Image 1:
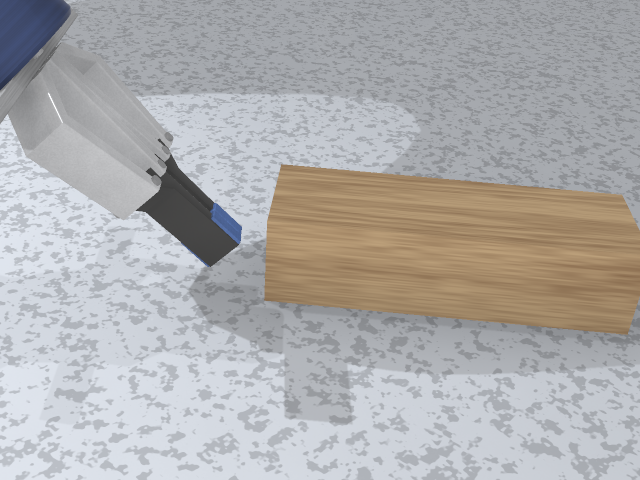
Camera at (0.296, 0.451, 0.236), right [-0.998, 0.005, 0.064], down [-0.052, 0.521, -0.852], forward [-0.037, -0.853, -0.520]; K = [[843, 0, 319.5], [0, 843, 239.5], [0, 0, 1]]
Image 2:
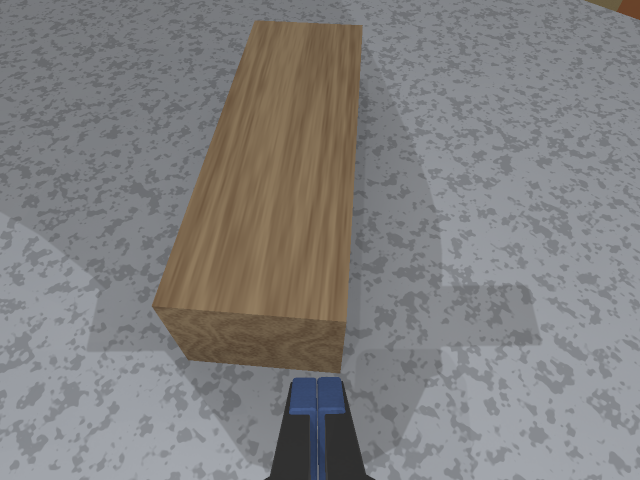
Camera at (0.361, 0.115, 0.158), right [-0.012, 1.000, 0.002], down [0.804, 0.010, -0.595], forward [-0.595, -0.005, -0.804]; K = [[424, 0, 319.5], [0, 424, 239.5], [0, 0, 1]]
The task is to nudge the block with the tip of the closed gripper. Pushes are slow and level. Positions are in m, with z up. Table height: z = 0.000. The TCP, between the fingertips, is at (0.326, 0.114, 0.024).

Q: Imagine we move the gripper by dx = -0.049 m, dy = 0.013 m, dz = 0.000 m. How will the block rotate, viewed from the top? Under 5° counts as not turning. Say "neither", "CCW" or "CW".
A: CCW

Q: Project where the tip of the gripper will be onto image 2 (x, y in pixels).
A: (354, 272)

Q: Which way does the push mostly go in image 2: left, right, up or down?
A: up

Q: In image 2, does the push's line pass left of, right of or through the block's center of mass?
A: Right of it

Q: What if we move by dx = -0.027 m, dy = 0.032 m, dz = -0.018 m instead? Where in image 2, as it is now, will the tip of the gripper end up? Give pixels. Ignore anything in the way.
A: (402, 348)

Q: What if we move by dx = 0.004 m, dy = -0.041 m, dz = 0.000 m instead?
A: (180, 421)
